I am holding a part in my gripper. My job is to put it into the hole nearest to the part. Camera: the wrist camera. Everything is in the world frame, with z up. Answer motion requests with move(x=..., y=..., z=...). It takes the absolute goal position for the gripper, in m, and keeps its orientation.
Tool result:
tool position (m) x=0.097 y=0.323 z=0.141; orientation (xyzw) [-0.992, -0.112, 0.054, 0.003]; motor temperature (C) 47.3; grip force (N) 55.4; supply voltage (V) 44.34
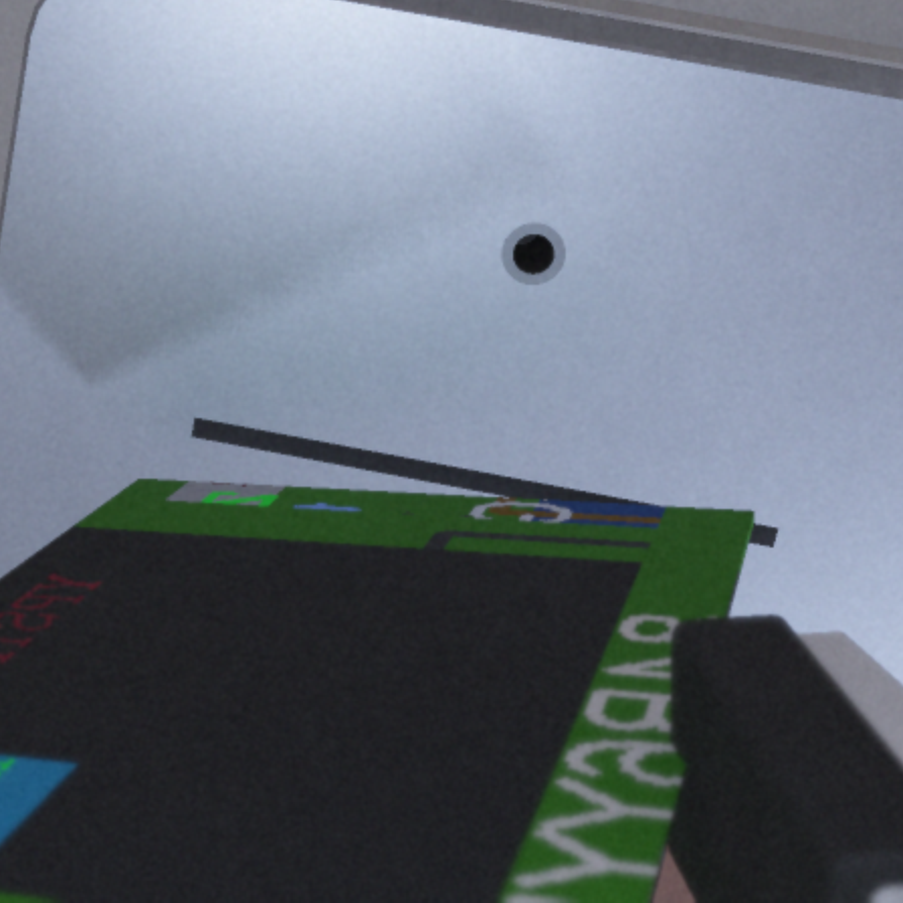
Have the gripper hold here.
move(x=0.097, y=0.323, z=0.141)
